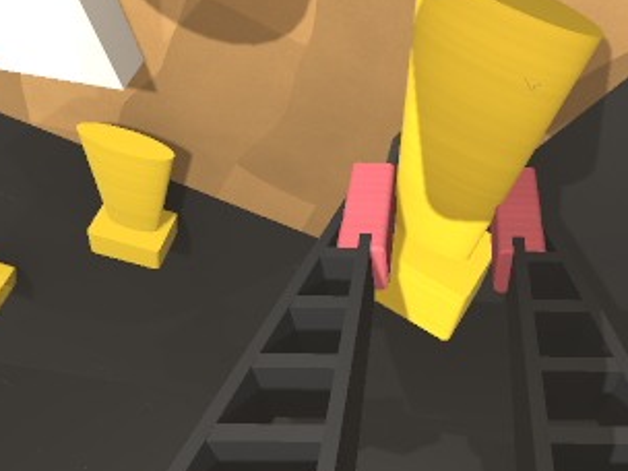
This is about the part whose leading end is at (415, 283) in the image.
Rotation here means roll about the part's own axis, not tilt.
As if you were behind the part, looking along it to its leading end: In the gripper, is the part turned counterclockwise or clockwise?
Clockwise
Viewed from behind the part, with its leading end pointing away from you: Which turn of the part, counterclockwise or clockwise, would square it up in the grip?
Counterclockwise
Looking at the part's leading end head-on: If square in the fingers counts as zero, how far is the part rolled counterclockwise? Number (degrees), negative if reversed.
+26.8
